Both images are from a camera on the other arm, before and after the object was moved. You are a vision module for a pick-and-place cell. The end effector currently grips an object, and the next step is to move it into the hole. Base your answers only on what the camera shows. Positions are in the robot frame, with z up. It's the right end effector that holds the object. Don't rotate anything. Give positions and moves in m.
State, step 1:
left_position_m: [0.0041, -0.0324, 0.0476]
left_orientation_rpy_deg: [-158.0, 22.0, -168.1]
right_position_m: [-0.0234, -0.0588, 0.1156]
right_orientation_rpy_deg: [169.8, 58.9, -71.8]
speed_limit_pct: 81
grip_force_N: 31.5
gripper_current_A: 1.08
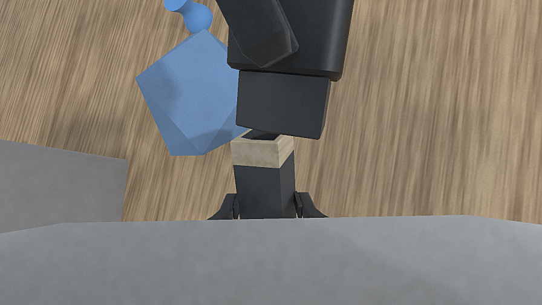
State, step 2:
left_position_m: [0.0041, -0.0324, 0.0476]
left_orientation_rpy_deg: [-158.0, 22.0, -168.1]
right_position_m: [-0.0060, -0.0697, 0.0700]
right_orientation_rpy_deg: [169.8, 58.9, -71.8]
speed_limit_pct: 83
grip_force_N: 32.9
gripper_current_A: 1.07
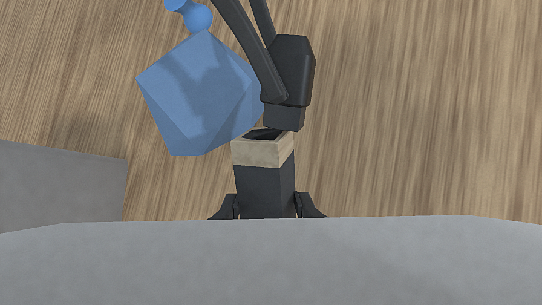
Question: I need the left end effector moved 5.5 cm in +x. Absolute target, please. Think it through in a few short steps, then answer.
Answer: Now at [0.0041, -0.0324, 0.0476]
Move by [0.0550, 0.0000, 0.0000]
x: 0.0041 + 0.0550 = 0.0591
y: -0.0324 + 0.0000 = -0.0324
z: 0.0476 + 0.0000 = 0.0476
So: [0.0591, -0.0324, 0.0476]
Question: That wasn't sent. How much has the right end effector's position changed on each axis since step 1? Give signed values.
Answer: [0.0174, -0.0109, -0.0456]
